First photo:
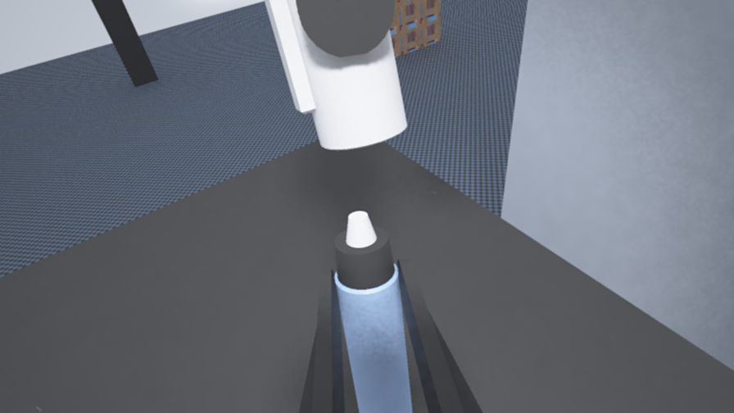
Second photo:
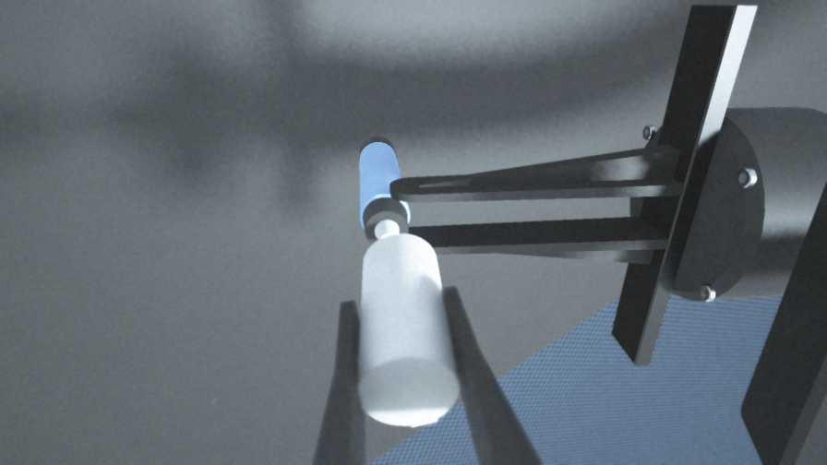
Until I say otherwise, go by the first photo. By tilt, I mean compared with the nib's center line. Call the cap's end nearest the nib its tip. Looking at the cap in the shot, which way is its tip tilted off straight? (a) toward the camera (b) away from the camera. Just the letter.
a

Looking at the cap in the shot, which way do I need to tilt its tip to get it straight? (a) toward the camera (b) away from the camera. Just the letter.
b

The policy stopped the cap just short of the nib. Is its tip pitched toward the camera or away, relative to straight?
Its tip is pitched toward the camera.

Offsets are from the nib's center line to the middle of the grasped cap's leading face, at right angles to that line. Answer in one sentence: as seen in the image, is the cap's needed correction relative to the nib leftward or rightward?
Its needed correction is leftward.

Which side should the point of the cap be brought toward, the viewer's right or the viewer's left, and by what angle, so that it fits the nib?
The viewer's left, 6°

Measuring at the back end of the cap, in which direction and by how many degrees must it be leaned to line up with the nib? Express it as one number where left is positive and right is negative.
-6°

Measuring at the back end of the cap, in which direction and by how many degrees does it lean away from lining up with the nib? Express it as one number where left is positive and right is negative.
+6°

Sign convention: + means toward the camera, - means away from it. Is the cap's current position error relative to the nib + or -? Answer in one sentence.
The error is +.

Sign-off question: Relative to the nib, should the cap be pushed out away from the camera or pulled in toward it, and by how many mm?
Out away from the camera, 1.7 mm

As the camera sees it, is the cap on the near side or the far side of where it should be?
the near side
